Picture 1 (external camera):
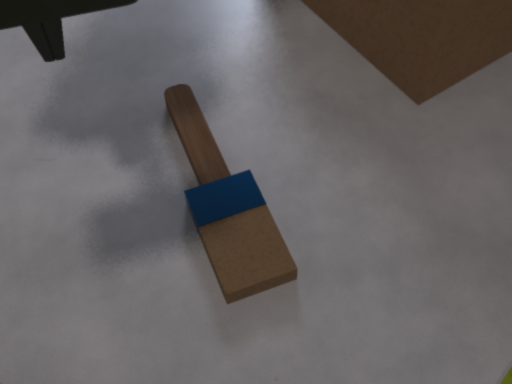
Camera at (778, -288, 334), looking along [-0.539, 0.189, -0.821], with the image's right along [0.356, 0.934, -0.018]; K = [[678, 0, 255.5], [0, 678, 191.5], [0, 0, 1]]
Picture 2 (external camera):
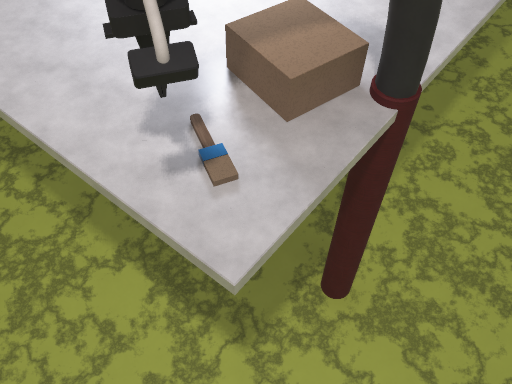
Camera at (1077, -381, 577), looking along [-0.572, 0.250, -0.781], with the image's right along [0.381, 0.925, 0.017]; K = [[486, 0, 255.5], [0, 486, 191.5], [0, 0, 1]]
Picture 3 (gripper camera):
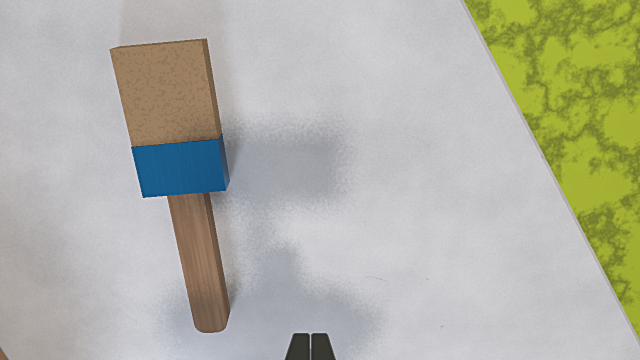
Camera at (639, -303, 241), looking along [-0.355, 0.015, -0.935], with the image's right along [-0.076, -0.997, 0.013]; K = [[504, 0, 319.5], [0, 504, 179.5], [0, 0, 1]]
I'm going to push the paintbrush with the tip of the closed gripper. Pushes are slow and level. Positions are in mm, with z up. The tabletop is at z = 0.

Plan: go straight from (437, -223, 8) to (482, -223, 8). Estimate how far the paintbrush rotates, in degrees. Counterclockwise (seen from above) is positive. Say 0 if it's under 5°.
0
